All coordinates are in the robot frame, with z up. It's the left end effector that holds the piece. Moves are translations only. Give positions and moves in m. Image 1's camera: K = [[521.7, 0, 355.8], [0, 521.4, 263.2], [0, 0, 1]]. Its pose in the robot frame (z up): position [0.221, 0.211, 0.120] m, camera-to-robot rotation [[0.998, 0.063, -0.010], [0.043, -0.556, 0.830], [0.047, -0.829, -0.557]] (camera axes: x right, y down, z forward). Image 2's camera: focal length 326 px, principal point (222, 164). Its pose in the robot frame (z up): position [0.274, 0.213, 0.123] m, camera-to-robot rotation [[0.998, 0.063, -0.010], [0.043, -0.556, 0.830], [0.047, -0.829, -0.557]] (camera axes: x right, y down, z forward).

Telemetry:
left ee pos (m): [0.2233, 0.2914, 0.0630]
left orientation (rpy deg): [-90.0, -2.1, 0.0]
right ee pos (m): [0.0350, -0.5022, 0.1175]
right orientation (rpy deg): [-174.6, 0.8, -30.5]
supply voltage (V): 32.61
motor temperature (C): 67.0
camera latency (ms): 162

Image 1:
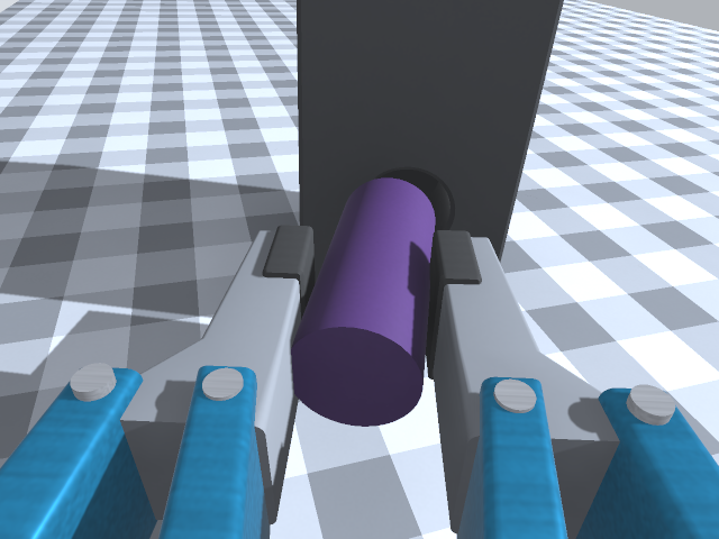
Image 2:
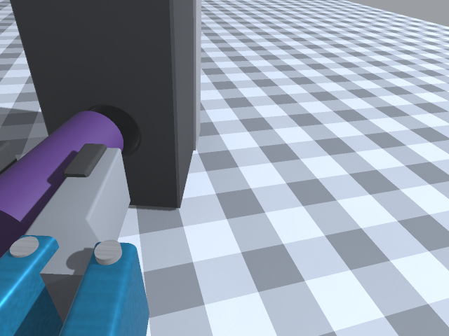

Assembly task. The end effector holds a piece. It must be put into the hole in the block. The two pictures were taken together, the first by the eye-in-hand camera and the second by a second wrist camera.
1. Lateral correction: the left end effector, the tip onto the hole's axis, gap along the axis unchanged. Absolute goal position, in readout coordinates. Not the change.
[0.2272, 0.2914, 0.0627]
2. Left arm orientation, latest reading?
[-90.0, -2.1, 0.0]
